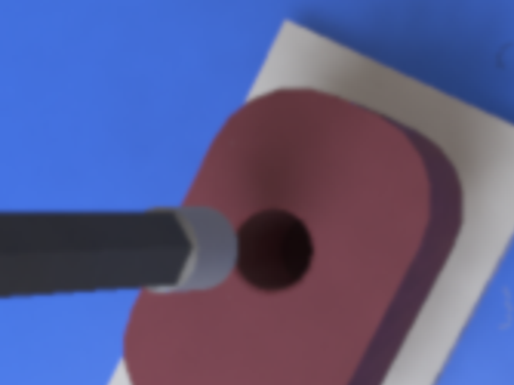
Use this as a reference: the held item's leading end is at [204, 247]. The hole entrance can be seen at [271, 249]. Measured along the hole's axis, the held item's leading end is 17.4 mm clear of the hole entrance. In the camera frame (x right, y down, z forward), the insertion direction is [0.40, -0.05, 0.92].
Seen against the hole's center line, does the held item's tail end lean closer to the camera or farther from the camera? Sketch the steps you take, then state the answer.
If it were straight, the held item would be seen about 17° from end-on
It's seen about 29° from end-on
Its tail end leans 29 - 17 = 12° farther from the camera, so its leading end points closer to the camera
Answer: Farther
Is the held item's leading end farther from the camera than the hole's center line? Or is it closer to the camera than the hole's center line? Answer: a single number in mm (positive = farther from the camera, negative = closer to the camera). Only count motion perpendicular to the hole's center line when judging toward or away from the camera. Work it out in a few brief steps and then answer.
Leading end at [204, 247], hole at [271, 249]
Gap along the axis ≈ 17.4 mm
Pushed straight in, it lands at [244, 248]
Its miss has a component of 27.7 px farther from the camera
Scale that way ≈ 7.39 px/mm
Offset = 27.7 / 7.39 = 3.7 mm
Answer: +3.7
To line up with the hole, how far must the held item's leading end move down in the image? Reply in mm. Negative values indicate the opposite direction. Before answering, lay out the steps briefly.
Leading end at [204, 247], hole at [271, 249]
Gap along the axis ≈ 17.4 mm
Pushed straight in, it lands at [244, 248]
Its miss has a component of 0.6 px up in the image
Scale that way ≈ 7.62 px/mm
Offset = 0.6 / 7.62 = 0.1 mm
Answer: +0.1
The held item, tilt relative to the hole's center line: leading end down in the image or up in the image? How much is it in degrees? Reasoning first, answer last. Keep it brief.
Leading end at [204, 247]
30 mm back along its center line: [68, 252]
If it were straight, that would be at [120, 245]
The difference has a component of 8.3 px down in the image
At about 9.34 px/mm, that's 8.3 / 9.34 = 0.9 mm
Its tail end leans asin(0.9 / 30) = 2° that way, so its leading end points up in the image
Answer: Up, 2 degrees
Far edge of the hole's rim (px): [231, 248]
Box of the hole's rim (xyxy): [231, 208, 312, 291]
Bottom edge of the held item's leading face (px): [204, 280]
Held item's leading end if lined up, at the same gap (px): [234, 248]
